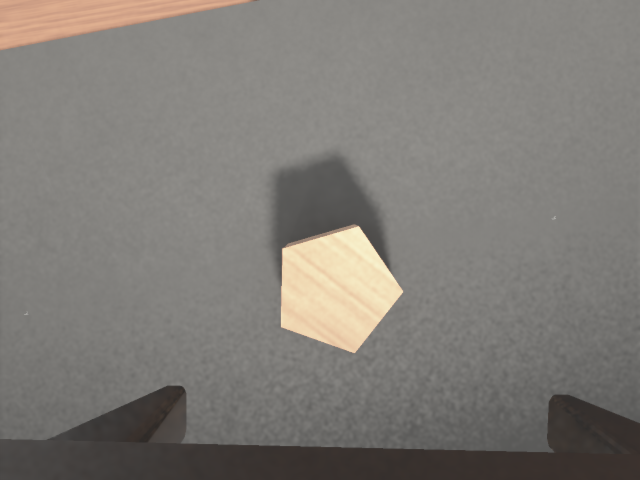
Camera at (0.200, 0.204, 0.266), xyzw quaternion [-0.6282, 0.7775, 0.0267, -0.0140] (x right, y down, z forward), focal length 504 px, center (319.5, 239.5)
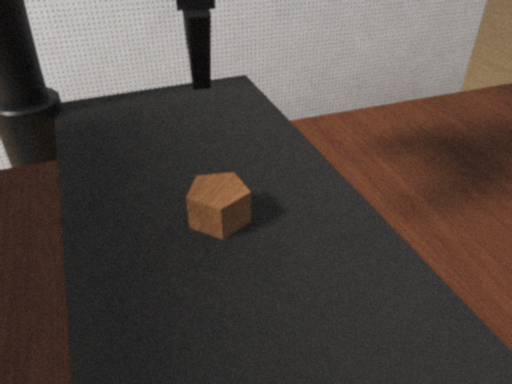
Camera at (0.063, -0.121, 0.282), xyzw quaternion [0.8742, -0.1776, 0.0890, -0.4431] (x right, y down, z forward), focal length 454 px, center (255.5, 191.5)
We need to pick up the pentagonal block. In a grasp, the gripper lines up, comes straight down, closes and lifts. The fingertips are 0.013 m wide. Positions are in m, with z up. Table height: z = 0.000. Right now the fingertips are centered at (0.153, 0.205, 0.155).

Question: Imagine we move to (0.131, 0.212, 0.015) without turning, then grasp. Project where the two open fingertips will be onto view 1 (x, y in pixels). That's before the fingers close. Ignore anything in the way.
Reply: (259, 345) and (419, 349)

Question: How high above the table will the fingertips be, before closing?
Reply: 0.015 m

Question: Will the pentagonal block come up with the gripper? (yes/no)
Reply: no

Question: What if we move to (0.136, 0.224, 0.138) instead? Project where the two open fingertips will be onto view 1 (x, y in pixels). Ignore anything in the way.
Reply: (148, 461) and (459, 469)

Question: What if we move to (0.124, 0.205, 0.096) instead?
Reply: (252, 423) and (487, 429)

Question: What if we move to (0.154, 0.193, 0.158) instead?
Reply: (233, 400) and (607, 409)

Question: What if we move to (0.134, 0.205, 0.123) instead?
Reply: (230, 428) and (511, 435)
